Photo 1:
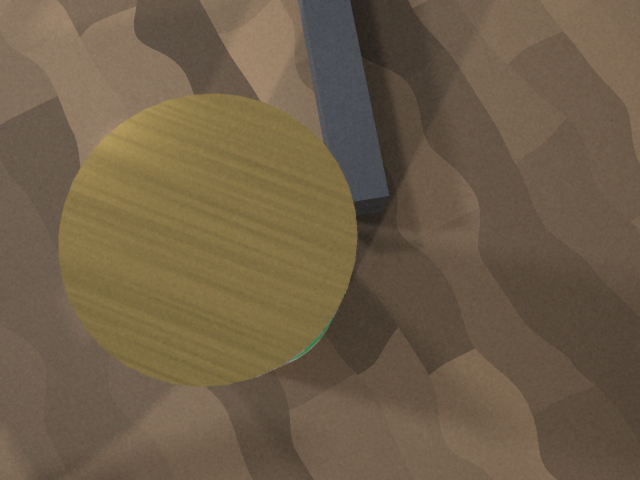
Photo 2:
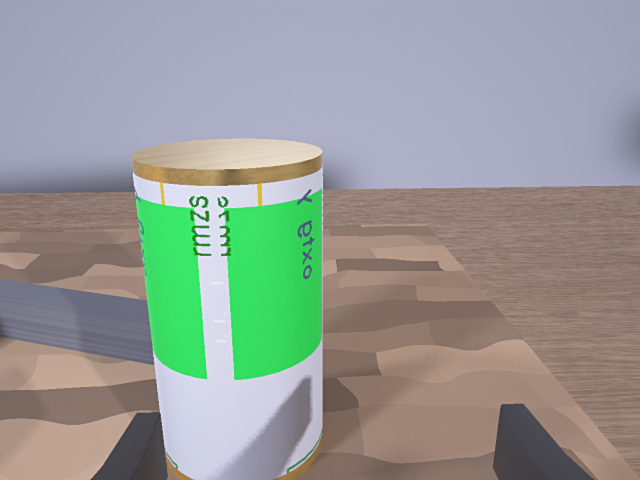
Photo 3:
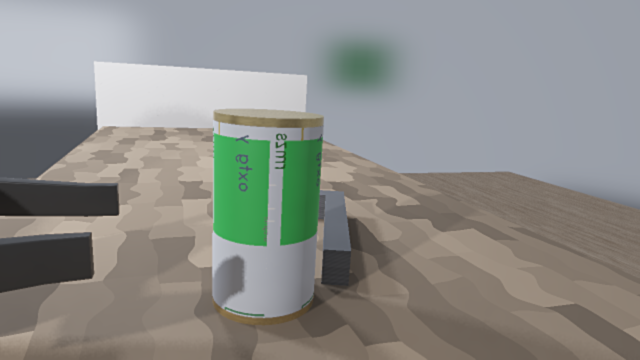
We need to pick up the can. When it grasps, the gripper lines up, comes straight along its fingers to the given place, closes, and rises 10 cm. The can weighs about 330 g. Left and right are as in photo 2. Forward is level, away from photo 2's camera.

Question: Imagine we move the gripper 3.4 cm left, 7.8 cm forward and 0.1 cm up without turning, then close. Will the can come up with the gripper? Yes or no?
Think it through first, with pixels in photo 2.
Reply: Open fingertips: (131, 299) and (341, 296)
Their height above the table: 6.9 cm
Way in: clear.
The fingers overlap it by 2.5 cm from their tips.
Width at the pads: 6.3 cm
Once gripped, the pads press on it about 15° from head-on.
Weight: about 330 g
Center of mass: (237, 307)
The pads can hold that.
Answer: Yes

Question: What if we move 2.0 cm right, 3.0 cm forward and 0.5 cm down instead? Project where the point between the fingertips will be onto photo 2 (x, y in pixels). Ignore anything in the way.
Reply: (398, 385)

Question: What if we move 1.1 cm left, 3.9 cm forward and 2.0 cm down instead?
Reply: (293, 411)

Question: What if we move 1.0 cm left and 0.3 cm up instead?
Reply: (290, 429)

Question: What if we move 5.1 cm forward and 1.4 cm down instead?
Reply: (328, 374)

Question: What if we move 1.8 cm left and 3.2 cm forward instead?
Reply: (267, 367)
